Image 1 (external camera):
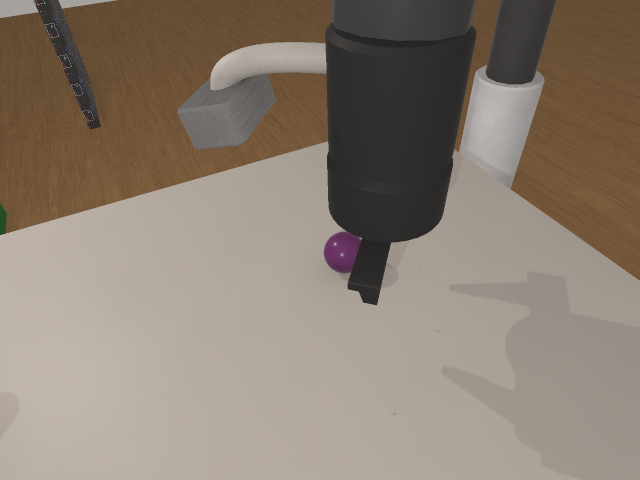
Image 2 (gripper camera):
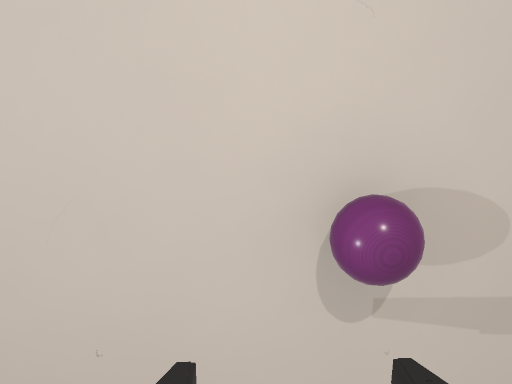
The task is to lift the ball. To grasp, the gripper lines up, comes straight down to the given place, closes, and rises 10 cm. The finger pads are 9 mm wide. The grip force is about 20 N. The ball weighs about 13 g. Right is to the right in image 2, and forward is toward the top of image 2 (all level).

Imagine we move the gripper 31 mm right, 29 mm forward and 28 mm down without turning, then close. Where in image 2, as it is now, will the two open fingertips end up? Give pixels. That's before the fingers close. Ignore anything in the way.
[286, 254] and [451, 252]

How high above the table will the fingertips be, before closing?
18 mm

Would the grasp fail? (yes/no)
no

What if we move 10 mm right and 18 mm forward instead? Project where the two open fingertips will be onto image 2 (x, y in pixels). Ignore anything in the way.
[227, 323] and [428, 321]
